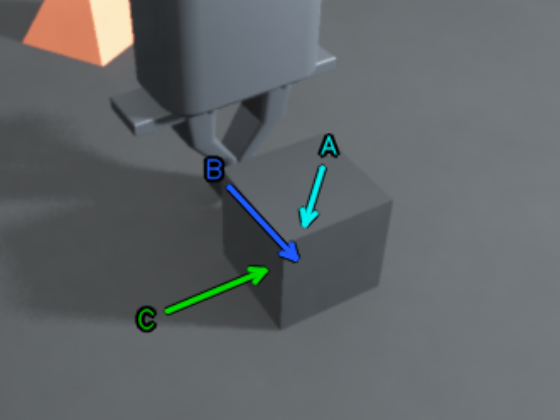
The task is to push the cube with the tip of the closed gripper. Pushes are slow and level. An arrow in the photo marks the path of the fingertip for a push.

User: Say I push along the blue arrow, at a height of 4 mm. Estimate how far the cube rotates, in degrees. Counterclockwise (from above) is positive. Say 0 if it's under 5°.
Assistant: 0
